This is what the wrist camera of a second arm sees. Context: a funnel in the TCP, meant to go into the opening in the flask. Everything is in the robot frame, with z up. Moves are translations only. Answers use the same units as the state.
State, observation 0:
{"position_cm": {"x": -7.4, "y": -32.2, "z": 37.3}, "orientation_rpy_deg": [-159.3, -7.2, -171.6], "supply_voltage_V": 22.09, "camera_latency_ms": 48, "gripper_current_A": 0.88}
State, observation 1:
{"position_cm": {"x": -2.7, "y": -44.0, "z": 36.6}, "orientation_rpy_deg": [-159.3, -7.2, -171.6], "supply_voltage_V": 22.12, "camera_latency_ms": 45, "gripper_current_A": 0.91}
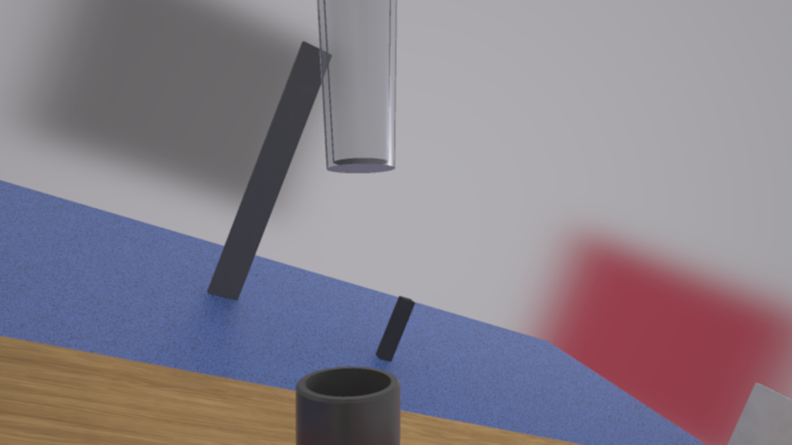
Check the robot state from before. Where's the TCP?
{"x": -2.7, "y": -44.0, "z": 36.6}
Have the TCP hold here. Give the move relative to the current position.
{"x": 0.0, "y": 0.0, "z": 0.0}
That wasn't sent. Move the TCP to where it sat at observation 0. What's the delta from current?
{"x": -4.7, "y": 11.8, "z": 0.7}
